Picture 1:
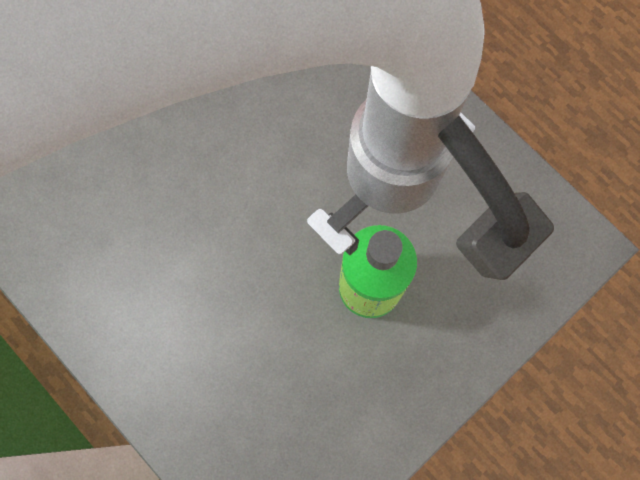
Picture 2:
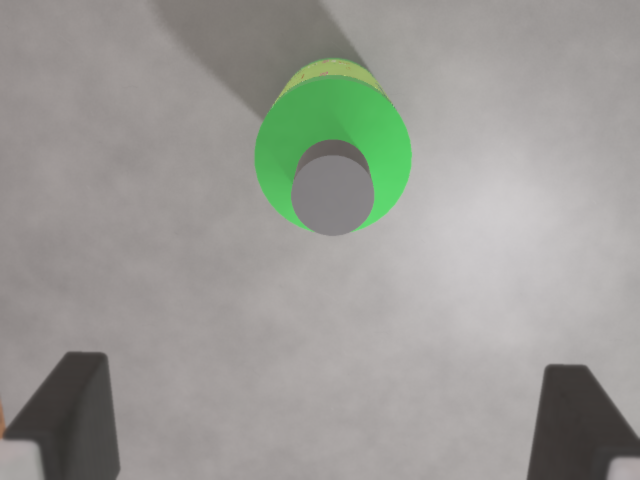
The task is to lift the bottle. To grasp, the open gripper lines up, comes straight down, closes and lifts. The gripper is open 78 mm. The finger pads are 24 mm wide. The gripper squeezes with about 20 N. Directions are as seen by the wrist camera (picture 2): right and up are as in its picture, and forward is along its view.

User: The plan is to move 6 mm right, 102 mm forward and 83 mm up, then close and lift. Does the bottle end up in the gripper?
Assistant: No
